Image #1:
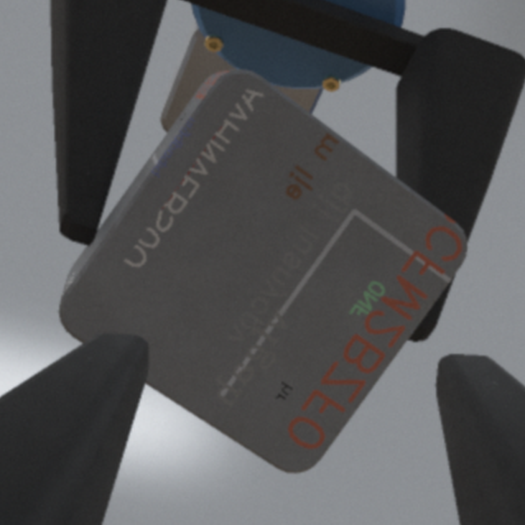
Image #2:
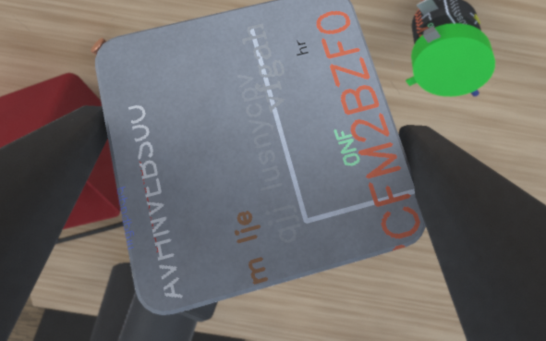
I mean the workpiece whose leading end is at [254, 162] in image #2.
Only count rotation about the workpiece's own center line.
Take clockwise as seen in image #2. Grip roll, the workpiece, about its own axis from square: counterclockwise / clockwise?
counterclockwise
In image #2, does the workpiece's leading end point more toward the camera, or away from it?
away
